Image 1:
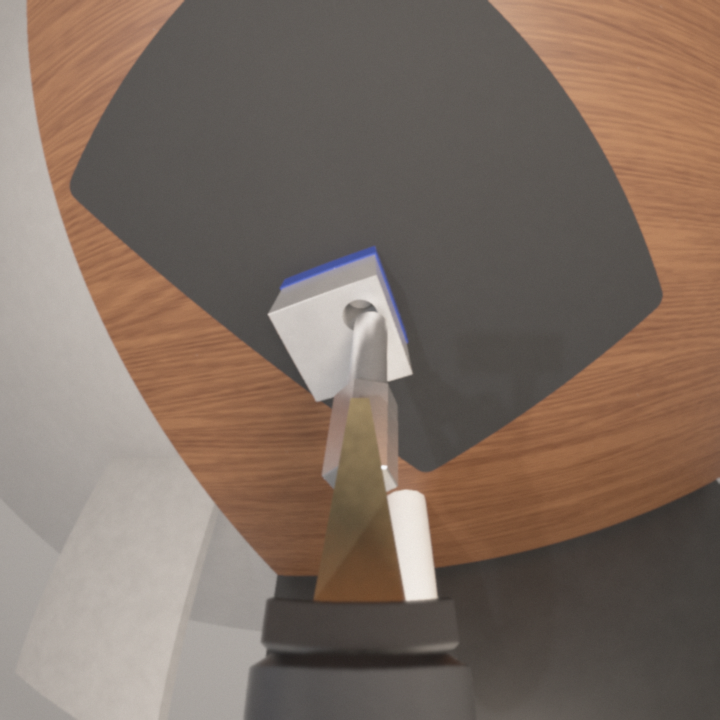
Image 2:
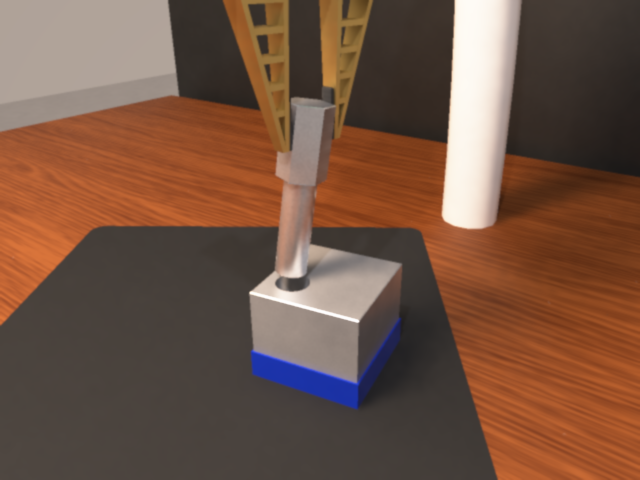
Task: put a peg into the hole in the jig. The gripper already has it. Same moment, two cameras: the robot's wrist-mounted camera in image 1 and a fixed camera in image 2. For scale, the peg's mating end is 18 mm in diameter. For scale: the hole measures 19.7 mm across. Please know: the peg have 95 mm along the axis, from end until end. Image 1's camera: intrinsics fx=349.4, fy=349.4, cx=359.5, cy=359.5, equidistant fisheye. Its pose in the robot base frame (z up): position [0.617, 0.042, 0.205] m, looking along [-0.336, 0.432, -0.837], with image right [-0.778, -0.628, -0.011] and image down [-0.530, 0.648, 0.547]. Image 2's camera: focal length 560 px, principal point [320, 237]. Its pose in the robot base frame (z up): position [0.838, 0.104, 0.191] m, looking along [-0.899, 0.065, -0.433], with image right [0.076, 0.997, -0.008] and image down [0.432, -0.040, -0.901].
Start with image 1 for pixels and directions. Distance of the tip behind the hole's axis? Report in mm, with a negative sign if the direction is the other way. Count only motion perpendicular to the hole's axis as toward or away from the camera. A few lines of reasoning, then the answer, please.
Image 1: tip at [371, 324], hole at [360, 315]
Image 2: tip at [290, 271], hole at [292, 282]
Let g be the gap along the axis, d the offset away from image 1's camera, and s the offset to the right in image 1
s ≈ 6.0 mm
In image 1 it looks 4.7 mm out along the axis: 0.44 g + 0.9 d - 0.03 s = 4.7
In image 2 it looks 6.3 mm out along the axis: 0.86 g + 0.33 d + 0.38 s = 6.3
Solving: g = 3.2 mm, d = 3.9 mm
So: 3.9
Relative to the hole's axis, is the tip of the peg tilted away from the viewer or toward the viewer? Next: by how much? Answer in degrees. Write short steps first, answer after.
Tip at [371, 324]
50 mm back along its center line: [366, 390]
If it were straight, that would be at [373, 379]
The difference has a component of 11.7 px away from the viewer
At about 1.86 px/mm, that's 11.7 / 1.86 = 6.3 mm
Its tail end leans asin(6.3 / 50) = 7° that way, so its tip points toward the viewer
So: 7° toward
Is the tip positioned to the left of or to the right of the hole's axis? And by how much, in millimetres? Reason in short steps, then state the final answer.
Tip at [371, 324], hole at [360, 315]
Gap along the axis ≈ 3.2 mm
Pushed straight in, it lands at [371, 322]
Its miss has a component of 10.9 px to the right
Scale that way ≈ 1.82 px/mm
Offset = 10.9 / 1.82 = 6.0 mm
So: 6.0 mm right
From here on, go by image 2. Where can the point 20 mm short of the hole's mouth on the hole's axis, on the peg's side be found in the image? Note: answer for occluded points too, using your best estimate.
[291, 250]
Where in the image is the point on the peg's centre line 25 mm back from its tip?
[295, 231]
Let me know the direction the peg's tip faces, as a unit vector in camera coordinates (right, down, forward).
[-0.12, 0.91, 0.39]
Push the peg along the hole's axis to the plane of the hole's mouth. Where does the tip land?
[290, 276]
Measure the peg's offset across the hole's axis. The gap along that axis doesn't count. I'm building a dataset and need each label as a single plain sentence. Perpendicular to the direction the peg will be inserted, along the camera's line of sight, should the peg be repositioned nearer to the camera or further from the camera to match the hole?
It should be repositioned nearer to the camera.
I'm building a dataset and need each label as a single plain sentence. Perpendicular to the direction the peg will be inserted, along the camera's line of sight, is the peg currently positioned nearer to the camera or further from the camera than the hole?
It is positioned further from the camera.
